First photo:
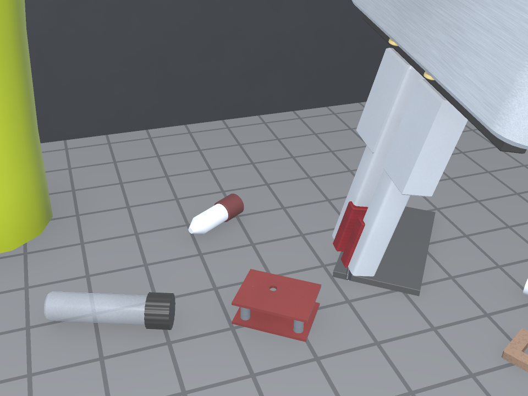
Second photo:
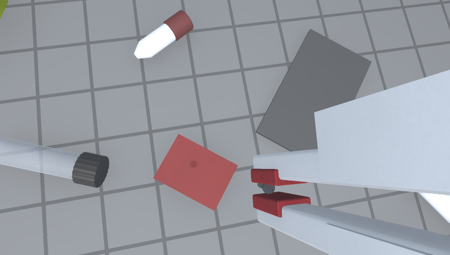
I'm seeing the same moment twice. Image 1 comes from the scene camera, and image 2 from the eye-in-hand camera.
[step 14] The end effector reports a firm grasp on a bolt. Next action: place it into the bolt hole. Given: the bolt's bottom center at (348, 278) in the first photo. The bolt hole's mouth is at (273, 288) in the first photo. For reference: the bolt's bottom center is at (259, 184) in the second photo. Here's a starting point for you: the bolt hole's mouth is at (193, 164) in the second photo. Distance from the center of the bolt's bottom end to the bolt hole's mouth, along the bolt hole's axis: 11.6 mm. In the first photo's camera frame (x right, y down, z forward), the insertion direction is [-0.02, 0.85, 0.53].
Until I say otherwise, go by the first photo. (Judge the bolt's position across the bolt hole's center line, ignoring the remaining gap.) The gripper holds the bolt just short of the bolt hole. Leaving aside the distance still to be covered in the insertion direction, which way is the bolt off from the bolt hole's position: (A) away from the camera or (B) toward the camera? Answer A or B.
B
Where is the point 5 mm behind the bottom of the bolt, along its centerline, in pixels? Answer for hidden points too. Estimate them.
(349, 271)
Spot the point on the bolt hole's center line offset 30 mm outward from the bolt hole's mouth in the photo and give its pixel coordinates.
(274, 241)
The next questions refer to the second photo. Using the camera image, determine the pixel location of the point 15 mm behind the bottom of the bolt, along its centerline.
(266, 186)
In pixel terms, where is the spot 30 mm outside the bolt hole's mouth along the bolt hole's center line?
(191, 160)
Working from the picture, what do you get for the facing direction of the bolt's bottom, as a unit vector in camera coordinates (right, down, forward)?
[-0.10, 0.13, 0.99]
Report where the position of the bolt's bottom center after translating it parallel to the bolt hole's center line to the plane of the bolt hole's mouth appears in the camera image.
(256, 184)
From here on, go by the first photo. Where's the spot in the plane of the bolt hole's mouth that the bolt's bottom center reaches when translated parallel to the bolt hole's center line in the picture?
(346, 296)
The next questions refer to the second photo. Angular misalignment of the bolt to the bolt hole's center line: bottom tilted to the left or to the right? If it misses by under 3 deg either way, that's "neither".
neither
